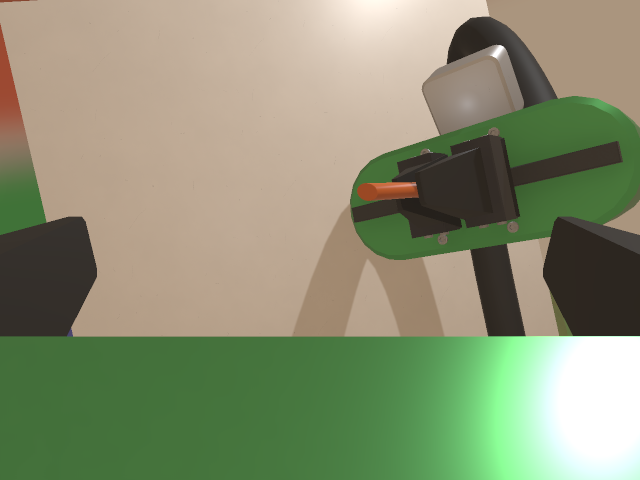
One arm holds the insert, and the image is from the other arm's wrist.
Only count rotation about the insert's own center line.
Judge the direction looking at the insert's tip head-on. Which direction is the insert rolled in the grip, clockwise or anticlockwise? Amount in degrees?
Clockwise, 22.2 degrees
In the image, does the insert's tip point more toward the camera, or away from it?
Toward
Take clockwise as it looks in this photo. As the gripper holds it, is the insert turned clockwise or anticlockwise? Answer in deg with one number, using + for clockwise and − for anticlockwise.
22.2
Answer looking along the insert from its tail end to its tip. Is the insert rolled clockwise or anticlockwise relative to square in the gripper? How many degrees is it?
Anticlockwise, 22.2 degrees
